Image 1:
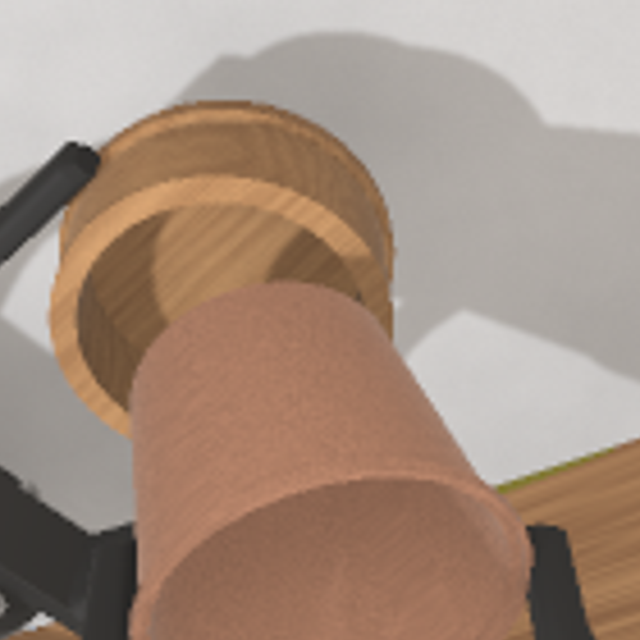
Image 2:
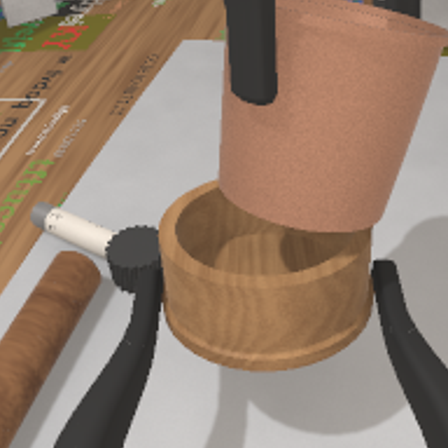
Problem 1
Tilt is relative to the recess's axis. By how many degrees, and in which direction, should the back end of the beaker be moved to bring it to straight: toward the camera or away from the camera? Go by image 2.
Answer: 7°, toward the camera
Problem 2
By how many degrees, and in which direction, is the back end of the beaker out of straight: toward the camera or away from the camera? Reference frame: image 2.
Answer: 7°, away from the camera
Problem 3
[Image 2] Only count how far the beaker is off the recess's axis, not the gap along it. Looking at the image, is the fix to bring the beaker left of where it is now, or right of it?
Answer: The fix is to bring it left.
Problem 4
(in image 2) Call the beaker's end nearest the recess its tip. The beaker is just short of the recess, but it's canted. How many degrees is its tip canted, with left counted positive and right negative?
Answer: +12°
